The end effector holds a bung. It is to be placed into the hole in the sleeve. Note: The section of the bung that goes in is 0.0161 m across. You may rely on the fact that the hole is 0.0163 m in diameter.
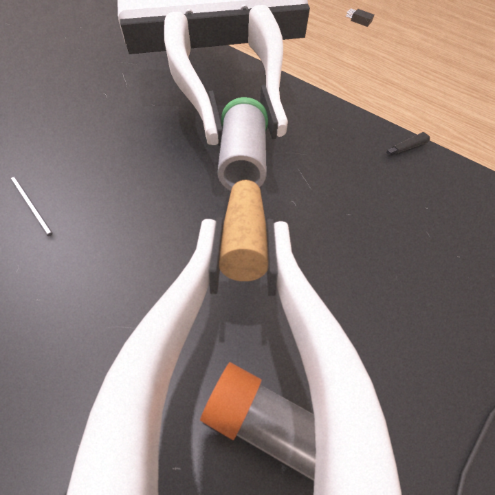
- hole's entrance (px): [241, 175]
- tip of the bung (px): [245, 192]
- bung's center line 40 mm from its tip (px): [243, 262]
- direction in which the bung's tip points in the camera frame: [0.02, -0.72, 0.69]
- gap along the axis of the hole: 10.5 mm
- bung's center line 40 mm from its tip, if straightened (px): [243, 267]
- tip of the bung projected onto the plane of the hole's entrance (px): [246, 176]
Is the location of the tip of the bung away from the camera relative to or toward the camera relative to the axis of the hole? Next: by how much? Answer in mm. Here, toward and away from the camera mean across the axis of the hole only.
away, 0.7 mm
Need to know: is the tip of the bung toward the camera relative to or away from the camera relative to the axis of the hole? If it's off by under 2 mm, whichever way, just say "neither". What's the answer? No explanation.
neither
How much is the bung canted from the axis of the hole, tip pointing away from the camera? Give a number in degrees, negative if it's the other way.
4
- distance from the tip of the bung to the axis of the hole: 2.2 mm
